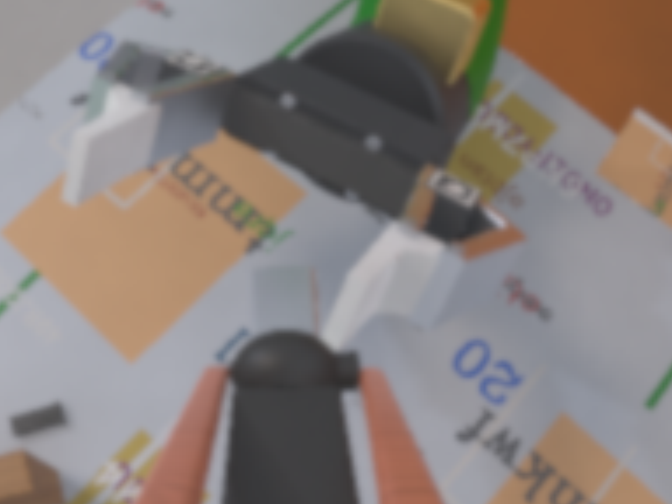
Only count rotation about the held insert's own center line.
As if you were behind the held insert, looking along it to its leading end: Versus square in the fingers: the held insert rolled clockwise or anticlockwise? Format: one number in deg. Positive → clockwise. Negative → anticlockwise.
1
